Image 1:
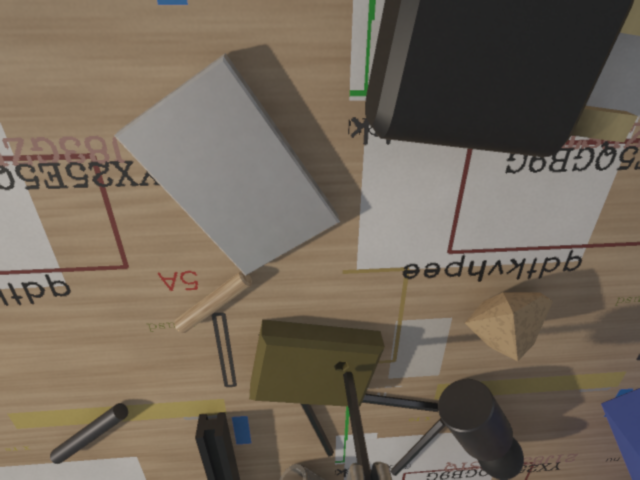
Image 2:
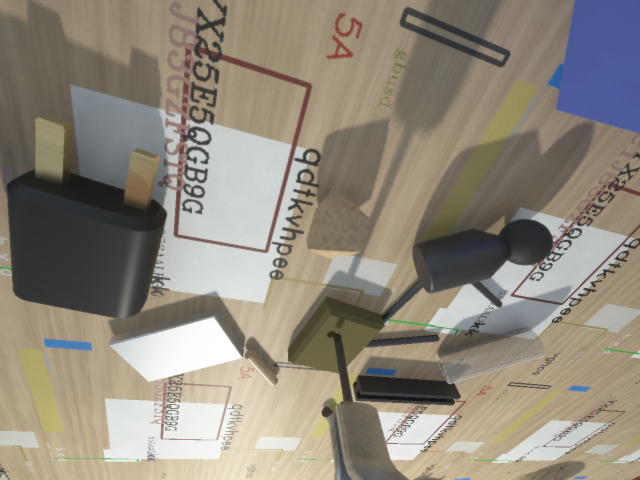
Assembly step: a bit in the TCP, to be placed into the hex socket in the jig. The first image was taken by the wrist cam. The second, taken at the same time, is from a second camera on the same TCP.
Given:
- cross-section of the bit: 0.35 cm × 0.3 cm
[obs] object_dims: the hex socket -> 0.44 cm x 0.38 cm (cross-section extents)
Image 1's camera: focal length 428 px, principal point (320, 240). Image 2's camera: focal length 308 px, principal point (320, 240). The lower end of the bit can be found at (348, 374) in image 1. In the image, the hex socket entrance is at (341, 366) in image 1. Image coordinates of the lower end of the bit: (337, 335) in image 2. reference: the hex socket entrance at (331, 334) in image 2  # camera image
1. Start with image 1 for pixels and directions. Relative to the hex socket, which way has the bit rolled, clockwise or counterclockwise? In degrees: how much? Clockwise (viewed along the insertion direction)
Can't tell exactly from this view: somewhere between 12° clockwise and 20° counterclockwise. I'd look again from closer, or from another side.

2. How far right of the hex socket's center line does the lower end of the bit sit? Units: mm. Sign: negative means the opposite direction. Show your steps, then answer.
Tip at (348, 374), hex socket at (341, 366)
Gap along the axis ≈ 2.0 mm
Pushed straight in, it lands at (347, 369)
Its miss has a component of 5.3 px right
Scale that way ≈ 3.05 px/mm
Offset = 5.3 / 3.05 = 1.7 mm
So: 1.7

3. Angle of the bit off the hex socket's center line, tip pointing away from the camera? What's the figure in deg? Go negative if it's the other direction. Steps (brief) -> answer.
If it were straight, the bit would be seen about 51° from end-on
It's seen about 50° from end-on
Its tail end leans 51 - 50 = 1° toward the camera, so its tip points away from the camera
So: 1

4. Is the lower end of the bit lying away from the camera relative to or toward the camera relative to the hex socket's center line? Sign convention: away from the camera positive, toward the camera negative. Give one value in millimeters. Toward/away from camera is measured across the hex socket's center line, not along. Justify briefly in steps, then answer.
Image 1: tip at (348, 374), hex socket at (341, 366)
Image 2: tip at (337, 335), hex socket at (331, 334)
Let g be the gap along the axis, d the offset away from image 1's camera, and s the offset to the right in image 1
s ≈ 1.7 mm
In image 1 it looks 2.7 mm out along the axis: 0.77 g + 0.64 d - 0.01 s = 2.7
In image 2 it looks 2.3 mm across the axis (right is positive): 0.96 d + 0.29 s = 2.3
Solving: g = 2.0 mm, d = 1.9 mm
So: 1.9
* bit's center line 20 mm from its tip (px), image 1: (357, 429)
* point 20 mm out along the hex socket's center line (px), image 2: (338, 374)
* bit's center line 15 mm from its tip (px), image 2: (342, 365)
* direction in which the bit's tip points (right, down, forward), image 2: [-0.09, -0.56, 0.83]
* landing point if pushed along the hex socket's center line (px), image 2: (336, 331)
